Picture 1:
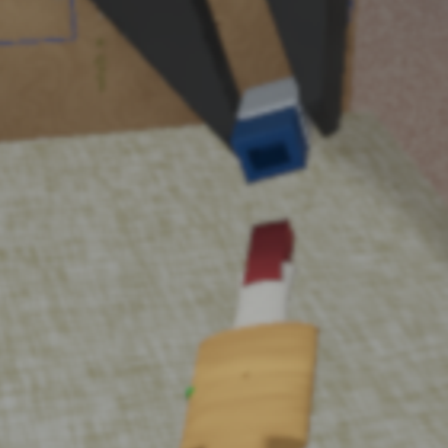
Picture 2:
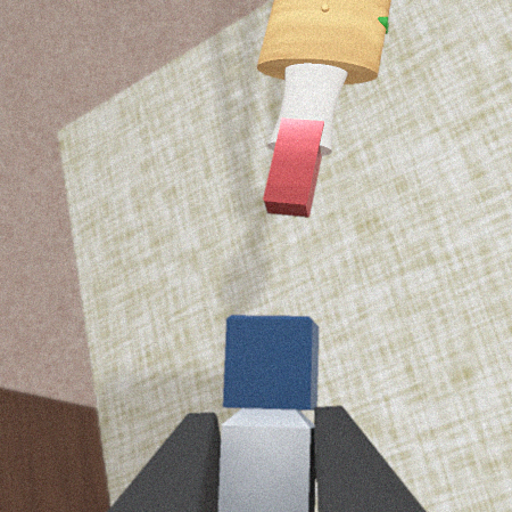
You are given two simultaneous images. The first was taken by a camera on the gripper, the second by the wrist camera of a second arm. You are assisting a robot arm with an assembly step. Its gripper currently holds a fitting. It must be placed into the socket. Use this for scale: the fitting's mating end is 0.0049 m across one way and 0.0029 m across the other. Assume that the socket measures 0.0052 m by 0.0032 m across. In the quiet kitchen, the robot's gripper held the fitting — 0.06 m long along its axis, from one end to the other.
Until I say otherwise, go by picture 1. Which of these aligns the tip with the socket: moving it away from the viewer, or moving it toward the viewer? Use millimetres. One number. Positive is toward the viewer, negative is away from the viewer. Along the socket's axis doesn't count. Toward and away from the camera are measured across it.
5
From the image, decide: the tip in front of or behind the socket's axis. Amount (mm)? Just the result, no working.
Behind, 5 mm
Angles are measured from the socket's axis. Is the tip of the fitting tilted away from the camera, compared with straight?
No
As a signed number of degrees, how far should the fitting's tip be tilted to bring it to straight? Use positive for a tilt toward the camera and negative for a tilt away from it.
-18°
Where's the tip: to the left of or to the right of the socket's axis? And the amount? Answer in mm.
Right, 2 mm
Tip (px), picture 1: [273, 229]
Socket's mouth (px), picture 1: [268, 156]
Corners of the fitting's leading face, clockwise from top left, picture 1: [251, 224], [288, 217], [295, 234], [259, 241]
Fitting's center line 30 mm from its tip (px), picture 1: [248, 410]
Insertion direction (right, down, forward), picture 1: [0.00, -0.50, 0.87]
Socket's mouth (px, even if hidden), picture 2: [274, 318]
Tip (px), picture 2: [286, 209]
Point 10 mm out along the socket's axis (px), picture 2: [277, 221]
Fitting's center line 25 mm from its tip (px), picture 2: [324, 33]
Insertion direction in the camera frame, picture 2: [-0.03, 0.99, -0.16]
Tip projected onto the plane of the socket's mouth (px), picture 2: [282, 324]
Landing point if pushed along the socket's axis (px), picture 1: [280, 192]
